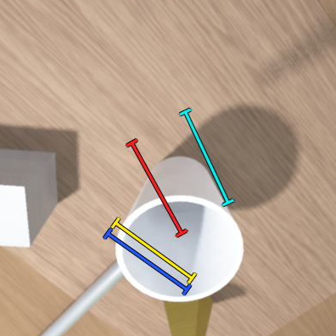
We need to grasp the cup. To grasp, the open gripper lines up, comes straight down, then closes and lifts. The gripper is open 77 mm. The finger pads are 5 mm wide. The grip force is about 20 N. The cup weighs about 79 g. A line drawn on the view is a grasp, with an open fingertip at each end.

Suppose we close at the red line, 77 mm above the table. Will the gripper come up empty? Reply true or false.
false
